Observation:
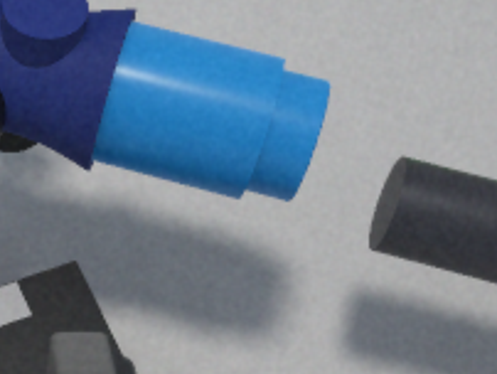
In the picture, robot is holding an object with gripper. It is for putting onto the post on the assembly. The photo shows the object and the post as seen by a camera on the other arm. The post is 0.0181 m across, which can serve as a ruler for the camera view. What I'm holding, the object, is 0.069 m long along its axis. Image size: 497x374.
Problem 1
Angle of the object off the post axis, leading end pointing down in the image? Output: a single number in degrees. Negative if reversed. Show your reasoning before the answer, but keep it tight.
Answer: Leading end at x=309, y=142
50 mm back along its center line: x=39, y=72
If it were straight, that would be at x=39, y=72
The difference has a component of 0.0 px up in the image
At about 5.53 px/mm, that's 0.0 / 5.53 = 0.0 mm
Its tail end leans asin(0.0 / 50) = 0° that way
Answer: 0
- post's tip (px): x=386, y=203
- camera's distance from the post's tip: 23.4 cm
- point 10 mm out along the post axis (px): x=332, y=189
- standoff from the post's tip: 18.0 mm
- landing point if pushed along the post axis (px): x=411, y=168
